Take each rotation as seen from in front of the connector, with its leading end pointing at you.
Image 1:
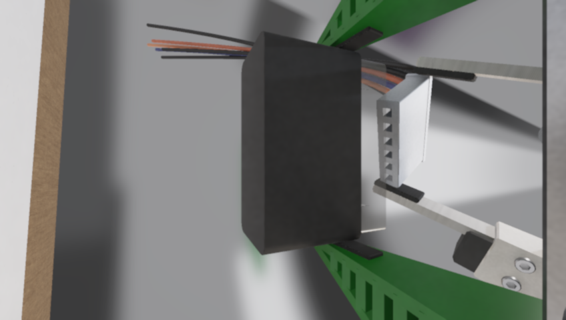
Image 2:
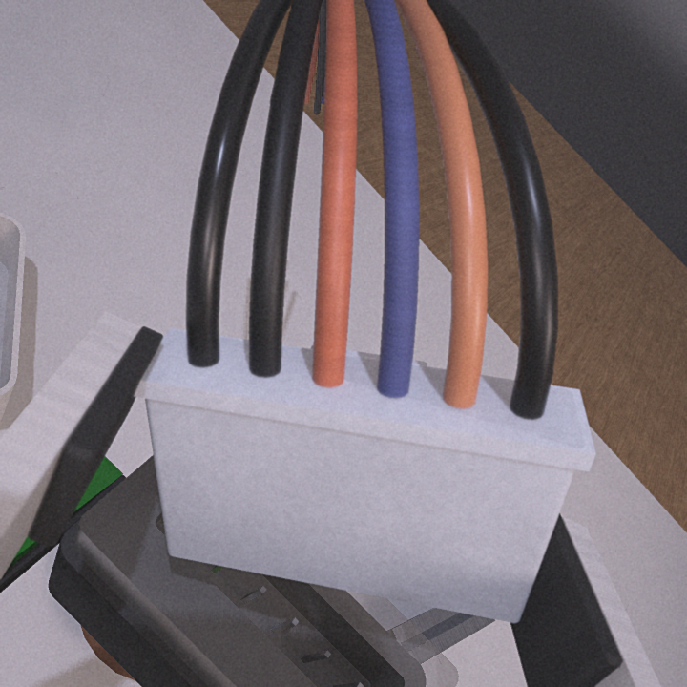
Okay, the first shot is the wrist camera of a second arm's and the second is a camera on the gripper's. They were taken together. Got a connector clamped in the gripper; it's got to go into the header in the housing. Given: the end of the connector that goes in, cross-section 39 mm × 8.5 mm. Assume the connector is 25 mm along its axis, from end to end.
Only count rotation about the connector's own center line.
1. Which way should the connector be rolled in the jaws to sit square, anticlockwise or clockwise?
Clockwise
